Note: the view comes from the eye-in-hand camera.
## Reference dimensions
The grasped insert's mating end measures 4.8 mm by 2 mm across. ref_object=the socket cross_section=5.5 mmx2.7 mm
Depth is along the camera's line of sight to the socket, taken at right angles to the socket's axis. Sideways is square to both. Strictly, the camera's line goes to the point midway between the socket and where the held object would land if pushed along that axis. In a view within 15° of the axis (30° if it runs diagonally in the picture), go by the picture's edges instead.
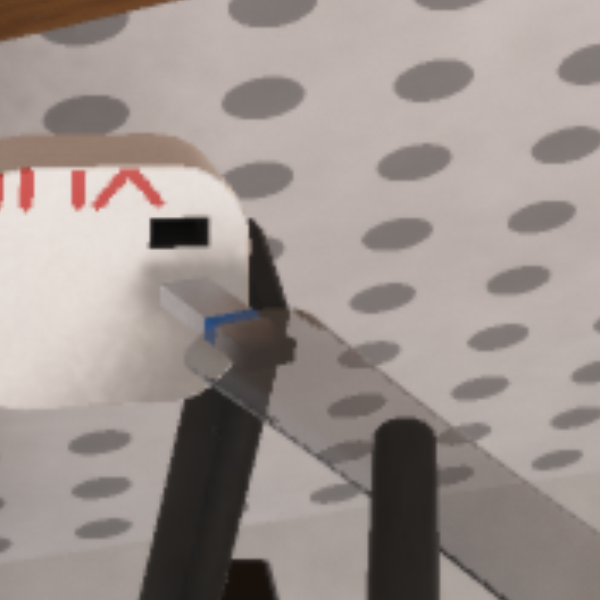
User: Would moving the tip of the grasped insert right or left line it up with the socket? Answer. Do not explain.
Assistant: right

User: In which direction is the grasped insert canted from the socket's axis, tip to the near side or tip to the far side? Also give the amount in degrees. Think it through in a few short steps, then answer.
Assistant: Tip at [182, 289]
50 mm back along its center line: [502, 529]
If it were straight, that would be at [282, 482]
The difference has a component of 177.0 px to the far side
At about 12.91 px/mm, that's 177.0 / 12.91 = 13.7 mm
Its back end leans asin(13.7 / 50) = 16° that way, so its tip points to the near side
Answer: near side, 16°

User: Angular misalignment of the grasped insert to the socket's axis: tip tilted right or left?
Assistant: left

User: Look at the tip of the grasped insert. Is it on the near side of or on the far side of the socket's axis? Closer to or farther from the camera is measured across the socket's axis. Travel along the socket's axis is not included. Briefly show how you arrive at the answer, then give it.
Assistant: Tip at [182, 289], socket at [179, 232]
Gap along the axis ≈ 7.5 mm
Pushed straight in, it lands at [172, 269]
Its miss has a component of 28.2 px to the far side
Scale that way ≈ 9.9 px/mm
Offset = 28.2 / 9.9 = 2.8 mm
Answer: far side

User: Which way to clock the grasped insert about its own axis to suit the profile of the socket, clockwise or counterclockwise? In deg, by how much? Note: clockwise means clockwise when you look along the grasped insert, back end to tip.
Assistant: clockwise, 1°
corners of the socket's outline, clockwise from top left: [151, 219], [208, 218], [207, 245], [150, 247]
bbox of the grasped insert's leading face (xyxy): [158, 275, 206, 304]
